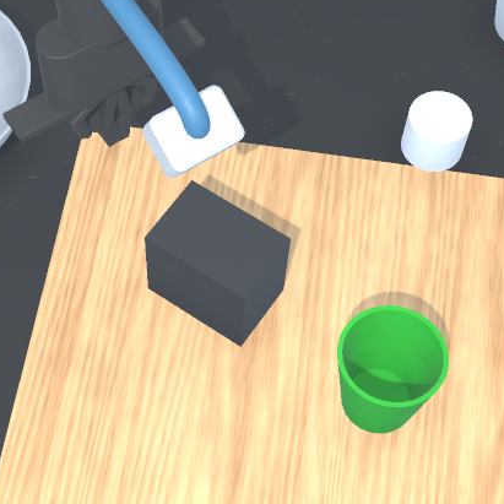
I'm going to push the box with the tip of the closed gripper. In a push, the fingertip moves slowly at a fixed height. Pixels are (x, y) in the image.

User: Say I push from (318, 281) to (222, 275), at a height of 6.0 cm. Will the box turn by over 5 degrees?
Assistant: Yes.
